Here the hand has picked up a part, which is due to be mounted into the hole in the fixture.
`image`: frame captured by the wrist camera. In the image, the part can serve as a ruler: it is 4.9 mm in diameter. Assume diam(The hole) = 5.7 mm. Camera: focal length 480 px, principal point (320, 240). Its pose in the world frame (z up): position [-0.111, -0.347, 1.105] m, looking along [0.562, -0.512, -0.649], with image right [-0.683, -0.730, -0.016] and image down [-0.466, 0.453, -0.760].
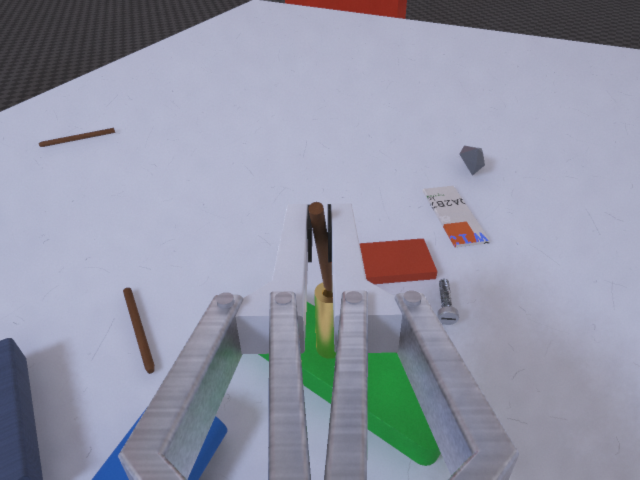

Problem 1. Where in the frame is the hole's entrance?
(329, 291)
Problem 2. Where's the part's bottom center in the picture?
(329, 287)
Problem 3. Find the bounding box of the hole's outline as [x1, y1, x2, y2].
[323, 287, 336, 296]
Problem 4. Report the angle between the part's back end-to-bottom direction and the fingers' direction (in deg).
65 deg
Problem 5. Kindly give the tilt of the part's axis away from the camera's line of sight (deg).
24 deg
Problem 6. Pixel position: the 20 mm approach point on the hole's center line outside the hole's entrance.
(329, 258)
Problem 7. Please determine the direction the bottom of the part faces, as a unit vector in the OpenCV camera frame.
[0.09, 0.49, 0.87]
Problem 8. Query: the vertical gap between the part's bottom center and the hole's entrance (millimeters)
2.2 mm
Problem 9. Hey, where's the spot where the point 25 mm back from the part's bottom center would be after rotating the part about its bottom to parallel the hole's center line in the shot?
(329, 244)
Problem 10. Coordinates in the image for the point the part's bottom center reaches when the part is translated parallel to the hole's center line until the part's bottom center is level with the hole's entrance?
(329, 290)
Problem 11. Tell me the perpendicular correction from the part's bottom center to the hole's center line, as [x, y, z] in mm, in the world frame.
[-0.5, 0.5, 0.0]
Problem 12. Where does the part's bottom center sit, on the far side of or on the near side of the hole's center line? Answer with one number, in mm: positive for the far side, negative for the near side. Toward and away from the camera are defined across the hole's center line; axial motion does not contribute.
0.7
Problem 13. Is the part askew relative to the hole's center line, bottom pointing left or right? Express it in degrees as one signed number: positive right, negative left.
4
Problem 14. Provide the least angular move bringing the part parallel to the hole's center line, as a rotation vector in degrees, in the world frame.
[17, 12, 0]
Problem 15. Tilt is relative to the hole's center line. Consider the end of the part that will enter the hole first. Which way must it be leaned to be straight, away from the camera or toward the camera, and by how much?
Toward the camera, 20°
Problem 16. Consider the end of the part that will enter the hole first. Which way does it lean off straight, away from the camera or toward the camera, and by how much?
Away from the camera, 20°
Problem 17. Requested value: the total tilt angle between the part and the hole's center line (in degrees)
21 deg
